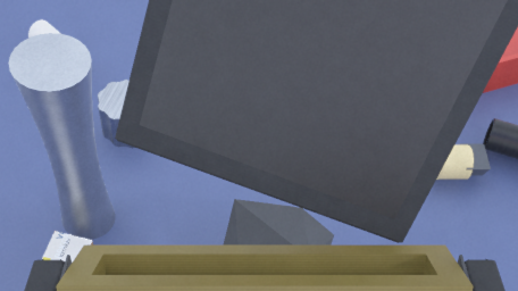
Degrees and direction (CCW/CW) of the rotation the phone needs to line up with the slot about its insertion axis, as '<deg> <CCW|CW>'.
2 CCW
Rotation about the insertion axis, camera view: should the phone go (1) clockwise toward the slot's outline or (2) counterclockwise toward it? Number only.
2
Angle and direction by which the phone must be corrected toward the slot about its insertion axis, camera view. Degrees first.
2° counterclockwise
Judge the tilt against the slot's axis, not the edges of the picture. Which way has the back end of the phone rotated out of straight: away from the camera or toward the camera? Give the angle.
Toward the camera, 8°
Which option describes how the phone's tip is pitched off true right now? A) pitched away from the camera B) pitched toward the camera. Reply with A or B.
A
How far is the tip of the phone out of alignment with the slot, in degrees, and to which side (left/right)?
20 degrees, left
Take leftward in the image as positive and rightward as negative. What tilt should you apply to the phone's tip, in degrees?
-20°
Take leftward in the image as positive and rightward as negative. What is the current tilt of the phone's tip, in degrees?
20°
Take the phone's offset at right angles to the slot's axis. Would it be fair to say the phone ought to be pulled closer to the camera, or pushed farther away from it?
pulled
